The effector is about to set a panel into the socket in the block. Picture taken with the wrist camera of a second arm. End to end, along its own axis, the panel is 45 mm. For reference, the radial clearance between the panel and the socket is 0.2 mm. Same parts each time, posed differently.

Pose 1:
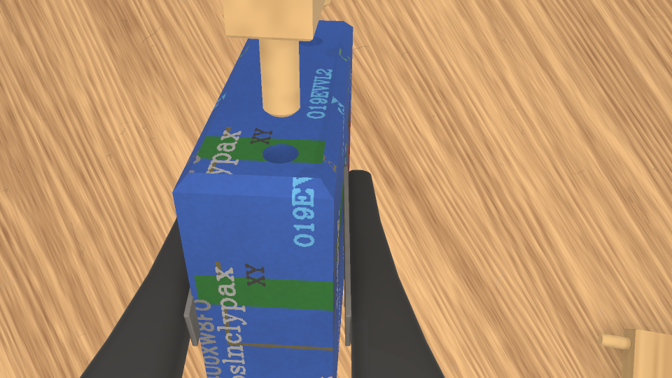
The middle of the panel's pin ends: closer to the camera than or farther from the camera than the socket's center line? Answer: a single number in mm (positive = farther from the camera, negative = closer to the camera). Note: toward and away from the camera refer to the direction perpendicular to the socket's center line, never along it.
-4.7

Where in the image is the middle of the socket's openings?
[297, 87]

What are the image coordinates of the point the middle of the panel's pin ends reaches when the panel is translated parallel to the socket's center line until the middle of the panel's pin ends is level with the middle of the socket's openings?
[304, 100]

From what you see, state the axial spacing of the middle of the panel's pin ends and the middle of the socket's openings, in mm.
9.0

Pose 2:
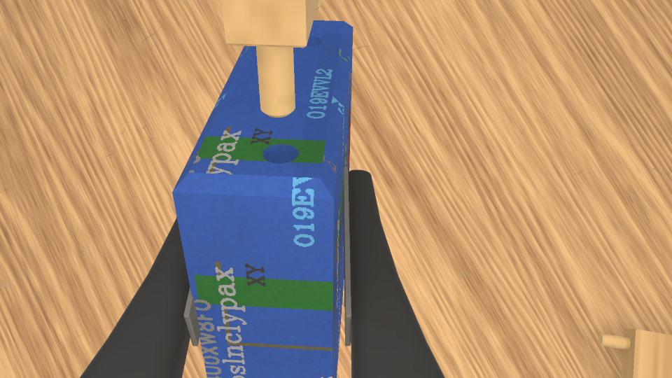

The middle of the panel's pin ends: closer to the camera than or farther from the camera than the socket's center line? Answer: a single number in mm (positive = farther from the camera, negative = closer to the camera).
0.0

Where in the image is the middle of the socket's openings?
[297, 87]

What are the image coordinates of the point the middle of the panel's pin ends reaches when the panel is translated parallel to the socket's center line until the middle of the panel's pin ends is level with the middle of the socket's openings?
[297, 87]

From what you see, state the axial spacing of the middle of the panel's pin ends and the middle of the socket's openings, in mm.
6.7

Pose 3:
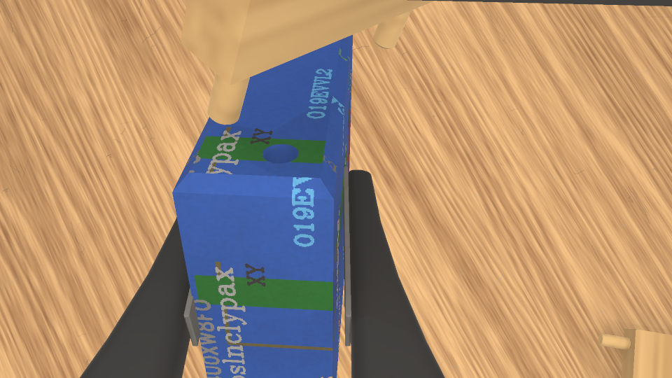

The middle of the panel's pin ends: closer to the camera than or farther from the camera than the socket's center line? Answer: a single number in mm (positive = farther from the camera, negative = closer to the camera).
+1.5

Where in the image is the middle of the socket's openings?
[297, 87]

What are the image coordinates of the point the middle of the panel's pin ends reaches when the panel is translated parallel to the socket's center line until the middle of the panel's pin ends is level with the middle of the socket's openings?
[314, 83]

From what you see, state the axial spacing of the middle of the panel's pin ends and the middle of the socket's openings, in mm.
1.6

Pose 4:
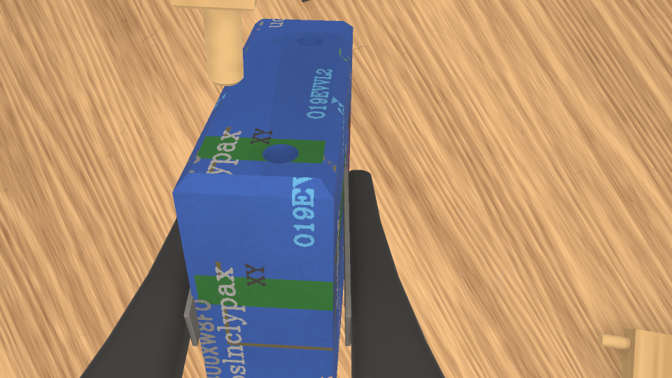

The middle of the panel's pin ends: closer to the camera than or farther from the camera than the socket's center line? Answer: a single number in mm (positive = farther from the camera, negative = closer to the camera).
+2.0

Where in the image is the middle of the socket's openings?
[297, 87]

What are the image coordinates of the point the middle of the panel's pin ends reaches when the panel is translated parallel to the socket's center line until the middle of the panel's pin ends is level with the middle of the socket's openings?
[249, 84]

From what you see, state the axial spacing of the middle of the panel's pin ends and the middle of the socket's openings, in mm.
10.7
